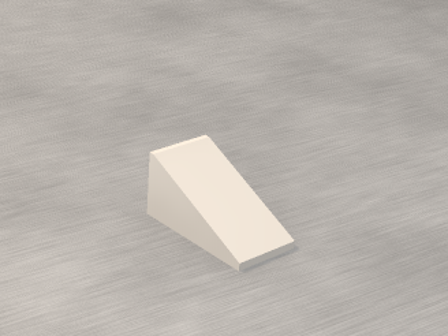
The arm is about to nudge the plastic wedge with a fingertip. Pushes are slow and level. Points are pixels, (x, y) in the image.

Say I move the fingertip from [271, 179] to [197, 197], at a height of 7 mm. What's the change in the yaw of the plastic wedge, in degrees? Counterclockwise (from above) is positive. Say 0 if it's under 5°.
25
